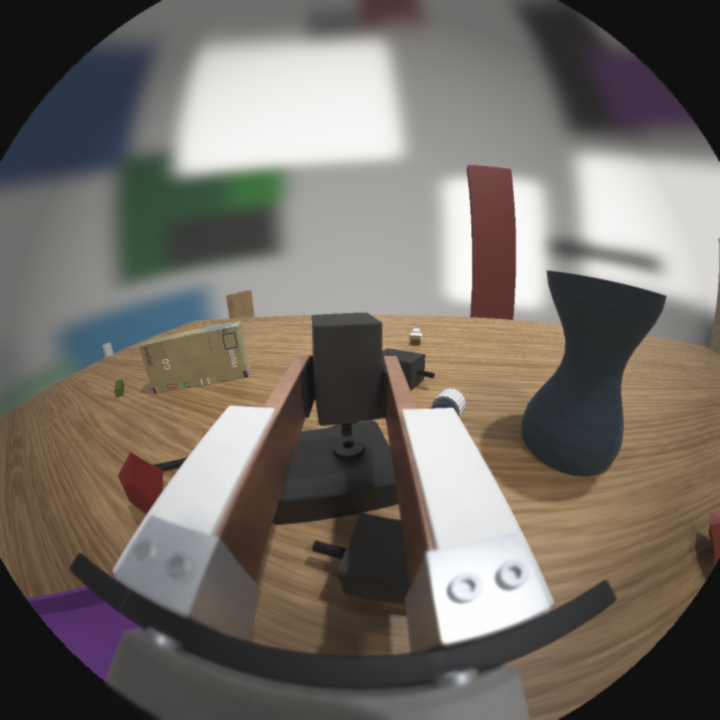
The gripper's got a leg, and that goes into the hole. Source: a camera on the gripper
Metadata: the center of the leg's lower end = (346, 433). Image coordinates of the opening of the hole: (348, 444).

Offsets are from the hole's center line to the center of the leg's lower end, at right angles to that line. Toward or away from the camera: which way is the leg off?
Toward the camera

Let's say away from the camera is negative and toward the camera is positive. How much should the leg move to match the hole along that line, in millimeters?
-3.1 mm

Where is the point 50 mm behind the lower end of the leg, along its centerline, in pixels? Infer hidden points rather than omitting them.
(344, 346)

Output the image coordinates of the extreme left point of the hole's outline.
(342, 445)

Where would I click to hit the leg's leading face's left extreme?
(341, 433)

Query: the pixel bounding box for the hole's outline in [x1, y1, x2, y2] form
[342, 441, 354, 448]

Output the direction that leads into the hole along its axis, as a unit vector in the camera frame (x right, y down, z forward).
[0.05, 0.93, 0.36]

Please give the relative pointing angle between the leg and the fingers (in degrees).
90 degrees

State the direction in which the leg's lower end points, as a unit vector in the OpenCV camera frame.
[0.00, 0.94, 0.35]

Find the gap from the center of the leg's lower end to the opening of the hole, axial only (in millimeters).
10.7 mm

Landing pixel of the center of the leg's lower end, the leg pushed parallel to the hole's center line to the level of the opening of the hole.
(348, 448)
